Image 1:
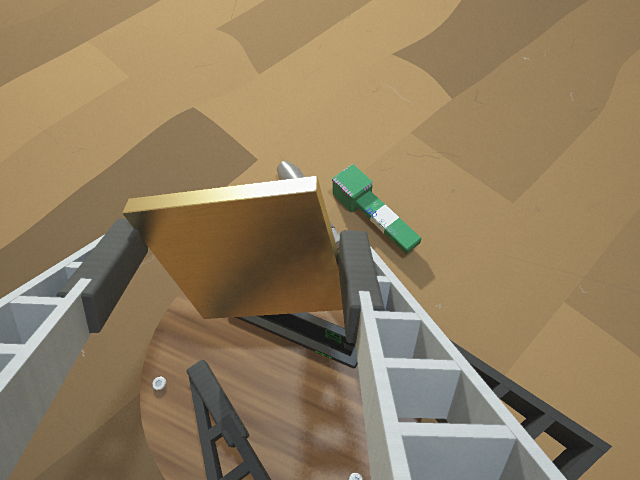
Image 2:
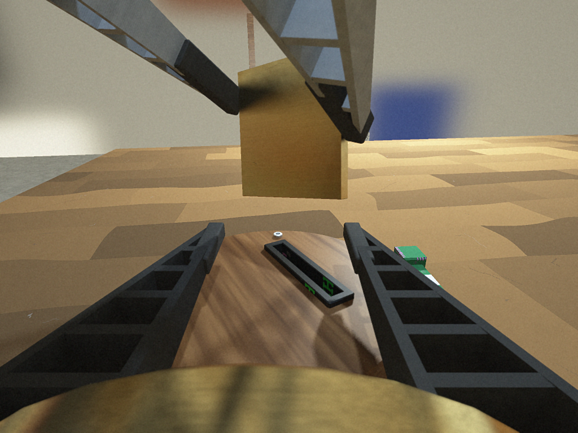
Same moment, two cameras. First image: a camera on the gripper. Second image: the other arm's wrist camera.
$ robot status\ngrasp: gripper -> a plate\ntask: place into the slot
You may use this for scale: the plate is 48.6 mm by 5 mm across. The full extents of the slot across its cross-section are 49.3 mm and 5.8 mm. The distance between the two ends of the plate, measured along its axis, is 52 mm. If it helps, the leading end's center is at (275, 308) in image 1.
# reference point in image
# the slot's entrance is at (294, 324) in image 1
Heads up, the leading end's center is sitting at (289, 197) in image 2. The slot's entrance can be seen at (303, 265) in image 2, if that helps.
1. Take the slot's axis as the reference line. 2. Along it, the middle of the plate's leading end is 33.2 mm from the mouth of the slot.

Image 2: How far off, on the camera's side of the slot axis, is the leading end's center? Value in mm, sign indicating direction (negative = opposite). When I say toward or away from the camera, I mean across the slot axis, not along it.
3.0

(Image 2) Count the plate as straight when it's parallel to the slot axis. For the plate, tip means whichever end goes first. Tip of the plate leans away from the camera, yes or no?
No

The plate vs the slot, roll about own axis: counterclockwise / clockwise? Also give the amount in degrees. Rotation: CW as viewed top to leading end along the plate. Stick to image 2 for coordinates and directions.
Counterclockwise, 22.9°

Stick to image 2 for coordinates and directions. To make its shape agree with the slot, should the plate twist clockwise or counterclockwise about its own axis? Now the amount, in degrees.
Clockwise, 22.9°

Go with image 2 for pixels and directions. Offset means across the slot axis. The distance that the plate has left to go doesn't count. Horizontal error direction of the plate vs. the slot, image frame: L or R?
L

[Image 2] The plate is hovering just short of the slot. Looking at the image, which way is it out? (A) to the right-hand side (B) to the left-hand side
B
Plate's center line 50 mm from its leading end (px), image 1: (219, 199)
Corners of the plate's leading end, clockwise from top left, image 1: (207, 306), (350, 296), (350, 309), (203, 319)
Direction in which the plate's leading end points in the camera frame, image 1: [0.20, 0.63, 0.75]
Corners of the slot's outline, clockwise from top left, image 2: (272, 245), (282, 242), (343, 291), (331, 295)
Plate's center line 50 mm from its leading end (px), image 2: (287, 65)
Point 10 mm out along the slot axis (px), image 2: (303, 245)
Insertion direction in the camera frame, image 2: [0.01, 0.93, 0.38]
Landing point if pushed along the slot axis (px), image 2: (290, 268)
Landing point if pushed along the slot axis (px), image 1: (287, 338)
